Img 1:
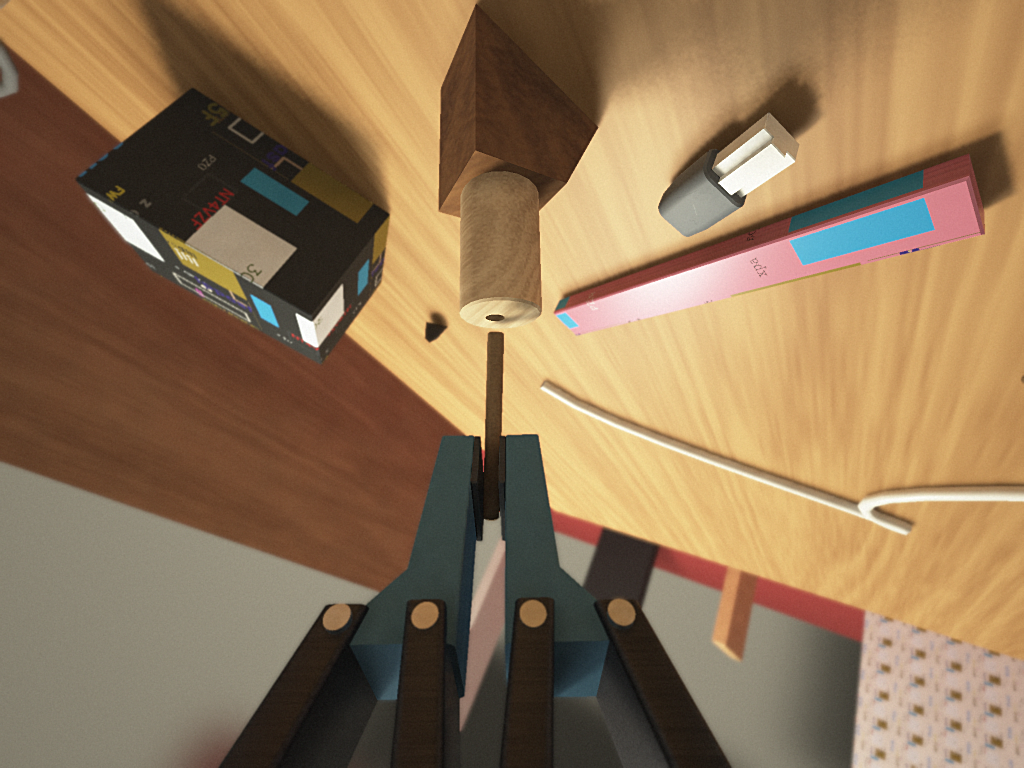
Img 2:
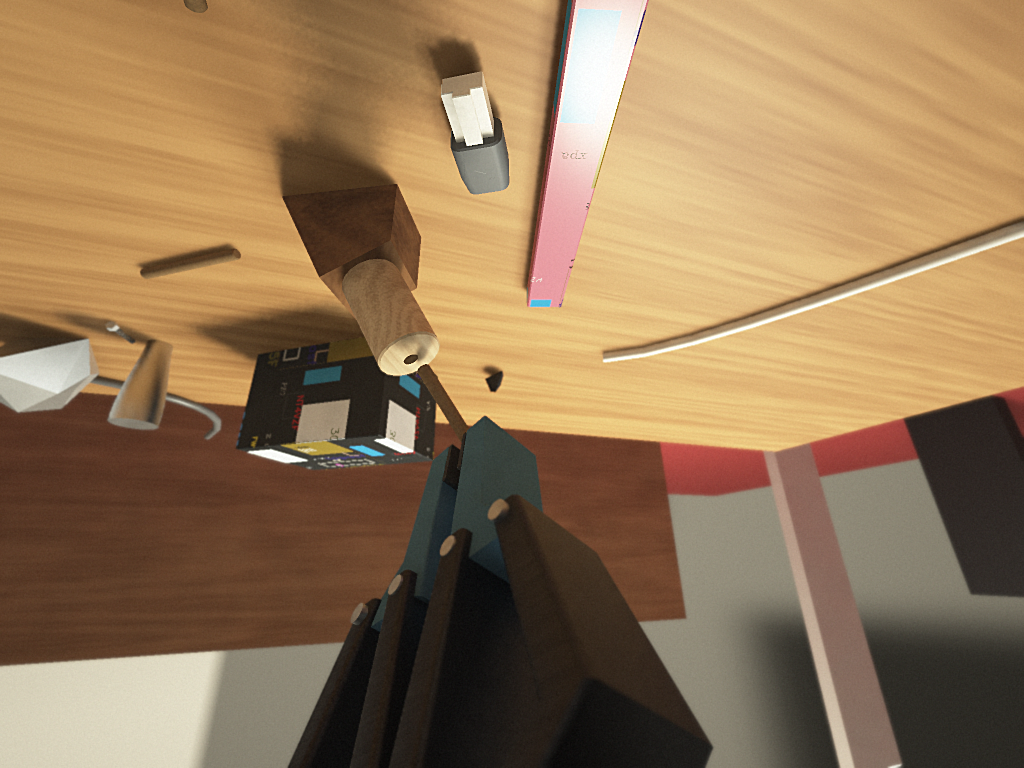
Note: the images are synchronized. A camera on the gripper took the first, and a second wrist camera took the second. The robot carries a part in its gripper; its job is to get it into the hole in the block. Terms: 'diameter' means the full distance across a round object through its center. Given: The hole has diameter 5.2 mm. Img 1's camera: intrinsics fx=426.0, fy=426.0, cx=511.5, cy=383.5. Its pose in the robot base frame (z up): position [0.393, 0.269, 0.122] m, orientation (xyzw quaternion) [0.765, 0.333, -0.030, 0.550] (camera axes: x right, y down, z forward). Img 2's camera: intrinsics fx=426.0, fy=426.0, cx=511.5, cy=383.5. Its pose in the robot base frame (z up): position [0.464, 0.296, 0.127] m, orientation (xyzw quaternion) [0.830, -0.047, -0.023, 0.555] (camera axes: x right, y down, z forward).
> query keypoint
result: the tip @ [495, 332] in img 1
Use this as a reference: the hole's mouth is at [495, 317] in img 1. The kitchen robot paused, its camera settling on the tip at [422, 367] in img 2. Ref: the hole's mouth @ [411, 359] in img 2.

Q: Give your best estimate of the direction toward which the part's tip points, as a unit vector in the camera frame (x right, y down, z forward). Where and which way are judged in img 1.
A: [0.03, -1.00, 0.01]

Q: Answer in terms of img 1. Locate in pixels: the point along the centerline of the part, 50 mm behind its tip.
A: [491, 511]

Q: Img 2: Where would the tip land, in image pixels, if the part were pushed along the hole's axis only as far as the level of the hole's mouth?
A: [419, 361]

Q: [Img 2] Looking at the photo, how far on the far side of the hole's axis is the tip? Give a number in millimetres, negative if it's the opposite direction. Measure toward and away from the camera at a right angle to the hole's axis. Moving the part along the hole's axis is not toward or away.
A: 3.4

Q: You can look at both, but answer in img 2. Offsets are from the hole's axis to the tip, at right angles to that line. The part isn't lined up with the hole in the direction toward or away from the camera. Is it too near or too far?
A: Too far

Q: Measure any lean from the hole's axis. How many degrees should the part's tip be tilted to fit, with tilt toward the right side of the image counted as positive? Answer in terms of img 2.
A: 4°

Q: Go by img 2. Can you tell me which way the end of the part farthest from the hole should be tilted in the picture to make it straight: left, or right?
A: Left

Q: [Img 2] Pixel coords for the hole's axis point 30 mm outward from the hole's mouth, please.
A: [449, 432]

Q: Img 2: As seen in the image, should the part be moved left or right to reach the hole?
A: Left

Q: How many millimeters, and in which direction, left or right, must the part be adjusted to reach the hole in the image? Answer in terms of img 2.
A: 2.2 mm, left

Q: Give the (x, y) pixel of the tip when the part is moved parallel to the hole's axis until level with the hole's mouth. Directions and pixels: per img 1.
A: [495, 322]

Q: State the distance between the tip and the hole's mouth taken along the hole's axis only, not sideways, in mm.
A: 2.8 mm

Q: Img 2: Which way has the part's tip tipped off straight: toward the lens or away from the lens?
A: Toward the lens, by 10°.

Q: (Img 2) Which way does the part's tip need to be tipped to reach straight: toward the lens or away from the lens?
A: Away from the lens, by 10°.

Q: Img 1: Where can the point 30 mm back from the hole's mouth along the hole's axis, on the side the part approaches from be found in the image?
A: [496, 428]
